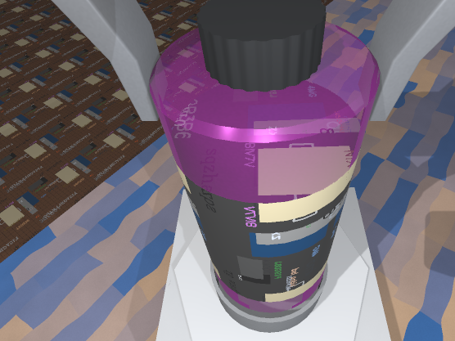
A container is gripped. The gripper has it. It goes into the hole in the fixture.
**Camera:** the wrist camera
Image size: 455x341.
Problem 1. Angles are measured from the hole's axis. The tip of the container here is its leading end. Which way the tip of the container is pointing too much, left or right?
It points too much to the right.

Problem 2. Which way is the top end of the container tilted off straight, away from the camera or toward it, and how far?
Away from the camera, 2 degrees

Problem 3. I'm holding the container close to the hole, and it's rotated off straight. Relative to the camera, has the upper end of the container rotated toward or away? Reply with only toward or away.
away

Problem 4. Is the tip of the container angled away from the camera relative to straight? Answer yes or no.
no
